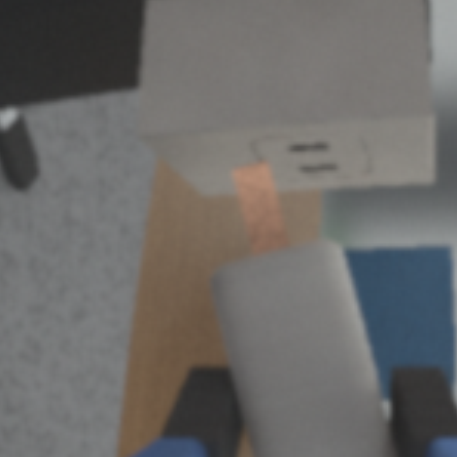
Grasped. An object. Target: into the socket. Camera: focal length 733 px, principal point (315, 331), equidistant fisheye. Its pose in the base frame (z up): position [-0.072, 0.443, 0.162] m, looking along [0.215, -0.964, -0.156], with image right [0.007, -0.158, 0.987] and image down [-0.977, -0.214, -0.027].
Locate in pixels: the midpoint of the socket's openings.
(313, 158)
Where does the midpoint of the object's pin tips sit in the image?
(253, 177)
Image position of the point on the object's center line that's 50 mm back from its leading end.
(323, 449)
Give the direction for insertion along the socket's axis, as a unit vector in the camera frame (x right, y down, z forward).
[-0.01, -1.00, 0.10]
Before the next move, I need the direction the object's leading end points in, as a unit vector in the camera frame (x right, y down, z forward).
[-0.25, -0.96, 0.11]
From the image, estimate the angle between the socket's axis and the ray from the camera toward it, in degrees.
71°
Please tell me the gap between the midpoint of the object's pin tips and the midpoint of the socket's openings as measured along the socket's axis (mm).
6.9 mm
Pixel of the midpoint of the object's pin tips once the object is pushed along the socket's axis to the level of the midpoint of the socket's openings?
(253, 141)
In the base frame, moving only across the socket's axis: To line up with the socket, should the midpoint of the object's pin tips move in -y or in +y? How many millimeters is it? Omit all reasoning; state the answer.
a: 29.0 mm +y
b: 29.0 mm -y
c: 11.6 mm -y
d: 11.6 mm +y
c
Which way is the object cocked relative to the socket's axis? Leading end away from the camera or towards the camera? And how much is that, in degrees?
away, 2°
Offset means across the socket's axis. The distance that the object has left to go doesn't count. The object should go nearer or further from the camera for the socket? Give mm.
Further, 9.6 mm.
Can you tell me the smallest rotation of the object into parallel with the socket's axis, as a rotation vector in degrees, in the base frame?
[2, -14, -1]
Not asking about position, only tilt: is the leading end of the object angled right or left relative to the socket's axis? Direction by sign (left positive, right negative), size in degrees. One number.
14
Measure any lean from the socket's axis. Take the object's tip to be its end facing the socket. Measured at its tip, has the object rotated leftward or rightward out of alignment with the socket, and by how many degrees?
Leftward, 14°
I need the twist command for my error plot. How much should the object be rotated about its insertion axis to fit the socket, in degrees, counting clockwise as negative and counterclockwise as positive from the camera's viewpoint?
9°
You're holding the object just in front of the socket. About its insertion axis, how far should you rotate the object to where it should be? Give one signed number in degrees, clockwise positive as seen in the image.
-9°
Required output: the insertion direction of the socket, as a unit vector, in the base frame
[0.99, 0.12, 0.00]
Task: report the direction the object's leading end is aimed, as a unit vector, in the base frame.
[0.96, 0.14, -0.24]
